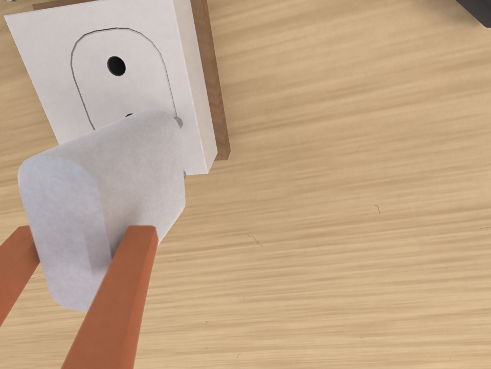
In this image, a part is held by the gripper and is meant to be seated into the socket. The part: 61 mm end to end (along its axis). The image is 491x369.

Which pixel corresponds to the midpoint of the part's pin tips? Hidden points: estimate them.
[179, 149]

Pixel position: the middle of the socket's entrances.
[125, 95]

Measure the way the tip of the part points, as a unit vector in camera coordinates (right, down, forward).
[0.16, -0.40, 0.90]

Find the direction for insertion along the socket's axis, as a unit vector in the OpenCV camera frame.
[0.11, -0.48, 0.87]

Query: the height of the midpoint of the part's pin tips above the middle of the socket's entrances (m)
0.0025 m

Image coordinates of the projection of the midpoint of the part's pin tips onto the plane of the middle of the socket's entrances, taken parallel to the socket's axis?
[181, 146]

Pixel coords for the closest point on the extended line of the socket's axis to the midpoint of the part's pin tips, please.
[121, 97]

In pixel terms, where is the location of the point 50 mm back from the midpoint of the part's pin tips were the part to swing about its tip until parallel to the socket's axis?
[113, 238]

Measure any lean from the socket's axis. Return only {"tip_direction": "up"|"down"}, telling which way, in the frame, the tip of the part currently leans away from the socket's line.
{"tip_direction": "down"}

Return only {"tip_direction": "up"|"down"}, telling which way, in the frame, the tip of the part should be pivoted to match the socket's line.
{"tip_direction": "up"}

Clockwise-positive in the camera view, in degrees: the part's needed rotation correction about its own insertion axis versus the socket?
-8°

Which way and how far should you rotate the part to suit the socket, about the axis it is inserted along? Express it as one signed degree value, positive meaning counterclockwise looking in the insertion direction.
+8°

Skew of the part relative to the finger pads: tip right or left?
right

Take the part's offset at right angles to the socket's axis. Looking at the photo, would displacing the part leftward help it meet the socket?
Yes

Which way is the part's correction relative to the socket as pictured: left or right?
Left

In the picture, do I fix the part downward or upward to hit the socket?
Fix it upward in the picture.

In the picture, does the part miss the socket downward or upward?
It misses downward in the picture.

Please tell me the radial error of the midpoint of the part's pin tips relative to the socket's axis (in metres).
0.0254 m
